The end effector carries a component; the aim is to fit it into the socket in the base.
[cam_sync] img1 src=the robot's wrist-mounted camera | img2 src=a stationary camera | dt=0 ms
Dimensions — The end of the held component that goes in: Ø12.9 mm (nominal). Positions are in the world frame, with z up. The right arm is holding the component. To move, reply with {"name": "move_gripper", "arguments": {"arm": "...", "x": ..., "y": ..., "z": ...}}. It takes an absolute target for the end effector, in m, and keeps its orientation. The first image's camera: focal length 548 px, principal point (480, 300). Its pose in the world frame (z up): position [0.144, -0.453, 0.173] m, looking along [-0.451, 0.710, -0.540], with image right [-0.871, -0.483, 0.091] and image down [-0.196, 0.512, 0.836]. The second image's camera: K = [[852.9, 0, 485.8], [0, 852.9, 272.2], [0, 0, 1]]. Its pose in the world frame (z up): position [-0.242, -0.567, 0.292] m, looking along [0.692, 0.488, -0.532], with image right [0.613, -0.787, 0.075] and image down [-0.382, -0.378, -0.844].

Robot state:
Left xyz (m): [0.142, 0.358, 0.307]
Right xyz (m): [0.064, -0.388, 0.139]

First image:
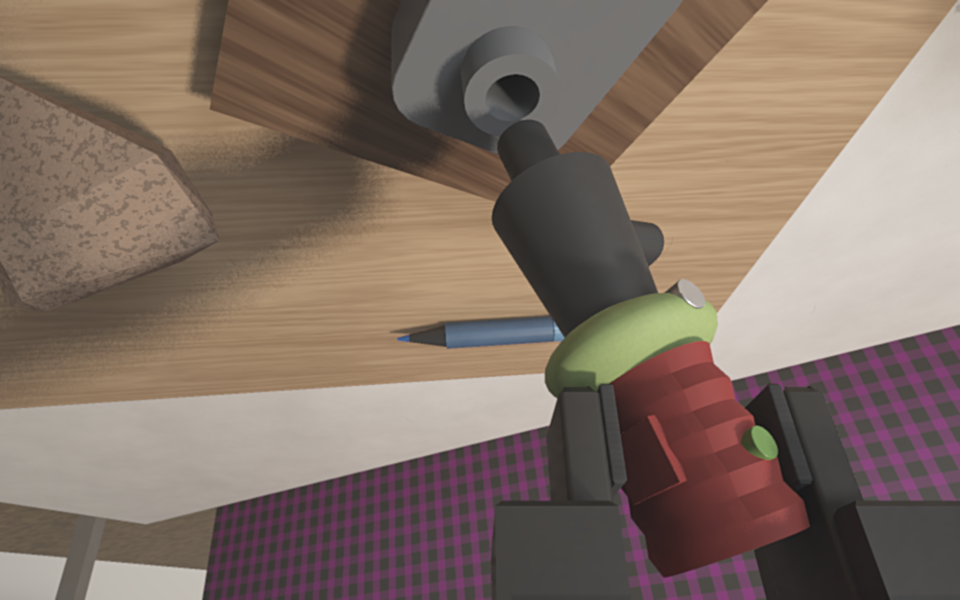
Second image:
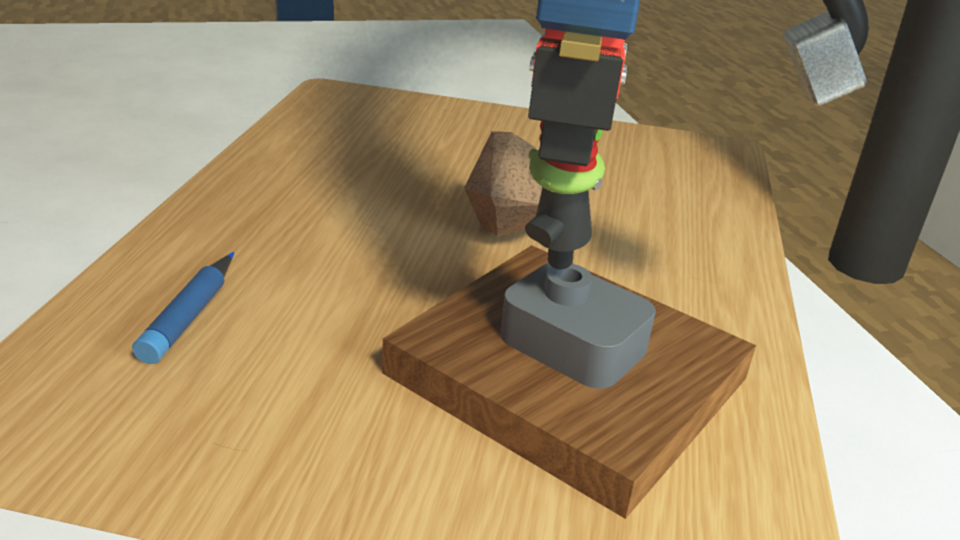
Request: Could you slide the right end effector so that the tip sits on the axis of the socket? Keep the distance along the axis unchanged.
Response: {"name": "move_gripper", "arguments": {"arm": "right", "x": 0.068, "y": -0.392, "z": 0.139}}
